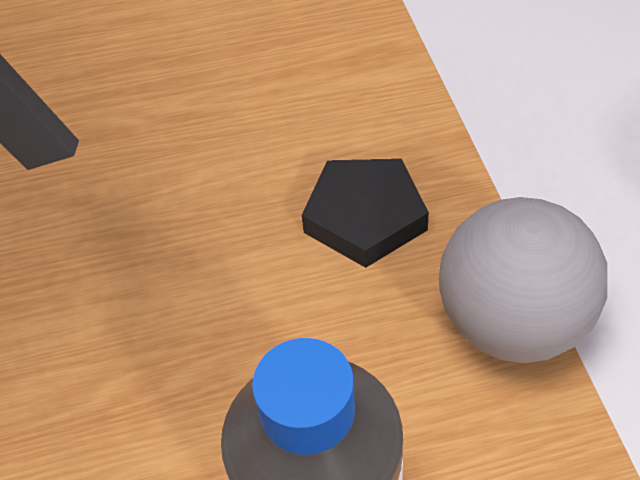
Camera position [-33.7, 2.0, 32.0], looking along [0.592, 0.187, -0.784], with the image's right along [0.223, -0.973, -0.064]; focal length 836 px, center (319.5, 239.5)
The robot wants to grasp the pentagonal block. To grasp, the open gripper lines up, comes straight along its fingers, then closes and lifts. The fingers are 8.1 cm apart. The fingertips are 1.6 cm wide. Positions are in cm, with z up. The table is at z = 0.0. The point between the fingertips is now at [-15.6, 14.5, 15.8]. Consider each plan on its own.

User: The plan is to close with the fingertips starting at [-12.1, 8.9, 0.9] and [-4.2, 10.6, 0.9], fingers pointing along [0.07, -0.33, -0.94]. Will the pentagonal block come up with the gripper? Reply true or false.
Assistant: true

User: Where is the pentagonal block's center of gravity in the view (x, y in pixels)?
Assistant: [364, 207]

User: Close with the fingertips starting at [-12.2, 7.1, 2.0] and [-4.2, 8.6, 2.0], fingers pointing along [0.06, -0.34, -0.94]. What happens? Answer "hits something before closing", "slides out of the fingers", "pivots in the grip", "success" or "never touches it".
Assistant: never touches it

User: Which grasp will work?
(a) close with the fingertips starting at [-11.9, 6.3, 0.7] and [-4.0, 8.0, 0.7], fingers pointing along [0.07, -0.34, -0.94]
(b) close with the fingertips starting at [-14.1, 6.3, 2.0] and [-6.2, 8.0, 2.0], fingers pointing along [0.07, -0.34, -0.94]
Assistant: (a)

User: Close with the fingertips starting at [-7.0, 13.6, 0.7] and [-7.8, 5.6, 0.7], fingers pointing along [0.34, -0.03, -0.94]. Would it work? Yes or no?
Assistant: No

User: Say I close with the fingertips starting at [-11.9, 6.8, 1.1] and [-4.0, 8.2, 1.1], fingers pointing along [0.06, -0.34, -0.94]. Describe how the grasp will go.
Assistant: It's held firmly, and lifts cleanly.

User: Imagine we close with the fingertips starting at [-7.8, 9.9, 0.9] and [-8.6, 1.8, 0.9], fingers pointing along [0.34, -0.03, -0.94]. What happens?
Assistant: A finger hits the ball on the way in.
